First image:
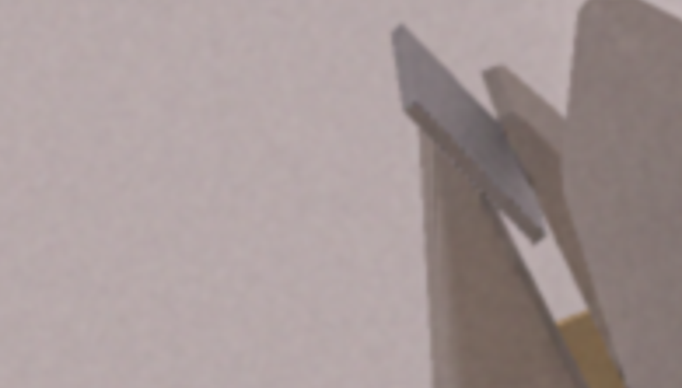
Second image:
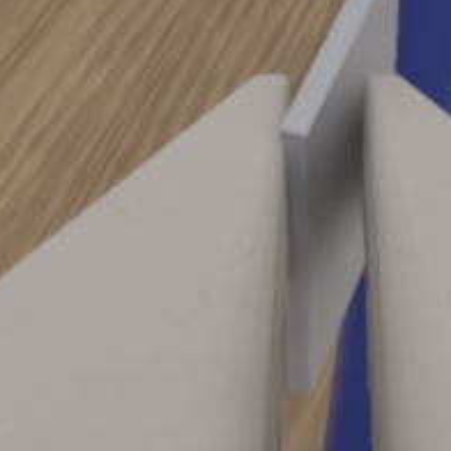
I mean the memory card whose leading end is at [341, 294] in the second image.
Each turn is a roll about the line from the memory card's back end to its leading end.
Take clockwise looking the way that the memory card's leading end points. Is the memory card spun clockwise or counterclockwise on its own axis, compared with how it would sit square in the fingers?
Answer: Clockwise
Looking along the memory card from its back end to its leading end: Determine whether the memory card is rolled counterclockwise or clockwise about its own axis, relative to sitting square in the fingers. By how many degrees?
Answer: 18° clockwise
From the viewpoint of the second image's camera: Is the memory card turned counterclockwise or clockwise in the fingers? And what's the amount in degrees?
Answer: 18° clockwise
